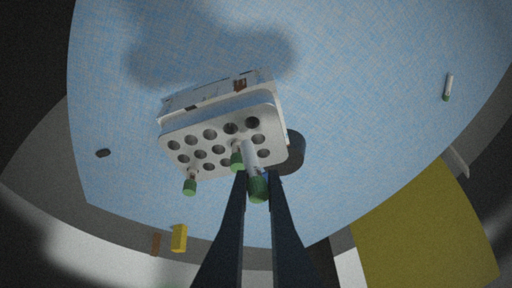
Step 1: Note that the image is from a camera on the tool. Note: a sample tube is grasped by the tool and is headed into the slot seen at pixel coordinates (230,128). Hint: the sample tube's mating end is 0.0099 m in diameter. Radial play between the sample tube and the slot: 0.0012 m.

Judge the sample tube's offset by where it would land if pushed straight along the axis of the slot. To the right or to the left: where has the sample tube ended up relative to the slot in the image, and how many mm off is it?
To the right, 11.9 mm
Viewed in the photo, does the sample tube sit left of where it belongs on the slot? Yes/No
No
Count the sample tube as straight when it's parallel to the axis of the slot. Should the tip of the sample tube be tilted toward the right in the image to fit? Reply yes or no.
yes
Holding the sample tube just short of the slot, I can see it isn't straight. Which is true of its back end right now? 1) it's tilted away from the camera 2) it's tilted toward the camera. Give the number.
2
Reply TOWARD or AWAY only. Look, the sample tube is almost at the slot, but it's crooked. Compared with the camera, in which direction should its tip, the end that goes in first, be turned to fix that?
TOWARD
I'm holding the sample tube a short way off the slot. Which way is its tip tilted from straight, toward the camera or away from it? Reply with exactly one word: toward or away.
away
